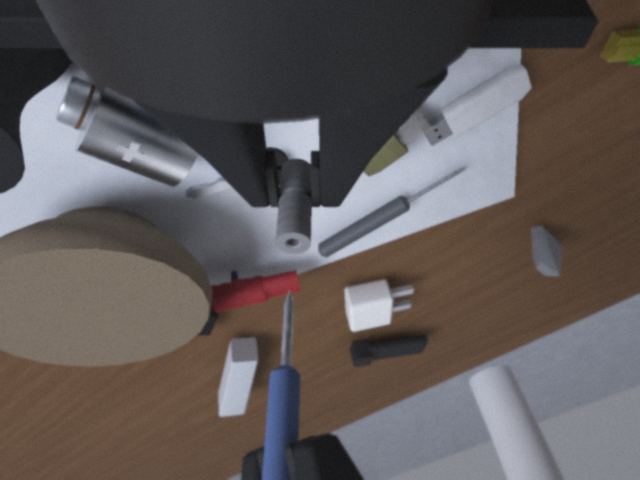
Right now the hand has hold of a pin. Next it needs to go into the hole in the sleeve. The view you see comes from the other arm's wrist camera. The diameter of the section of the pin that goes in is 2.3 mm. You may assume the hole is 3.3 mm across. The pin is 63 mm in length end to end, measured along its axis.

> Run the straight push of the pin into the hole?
Yes. It's lined up and straight, so slide it straight in.
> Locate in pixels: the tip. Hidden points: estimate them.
(289, 291)
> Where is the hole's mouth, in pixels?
(293, 243)
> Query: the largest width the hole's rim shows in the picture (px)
13
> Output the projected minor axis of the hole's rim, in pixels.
8
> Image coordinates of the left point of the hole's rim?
(286, 243)
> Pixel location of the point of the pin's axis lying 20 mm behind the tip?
(285, 371)
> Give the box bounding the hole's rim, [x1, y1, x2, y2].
[286, 239, 299, 247]
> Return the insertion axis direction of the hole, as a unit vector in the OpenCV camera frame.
[0.00, -0.78, 0.62]
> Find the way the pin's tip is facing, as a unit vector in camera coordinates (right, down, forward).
[-0.01, -0.77, 0.64]
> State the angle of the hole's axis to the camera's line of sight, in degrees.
53
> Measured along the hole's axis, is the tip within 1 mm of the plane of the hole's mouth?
No
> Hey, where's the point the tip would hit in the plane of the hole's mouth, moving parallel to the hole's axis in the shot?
(292, 244)
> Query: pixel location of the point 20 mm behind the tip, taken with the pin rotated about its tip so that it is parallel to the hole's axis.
(285, 372)
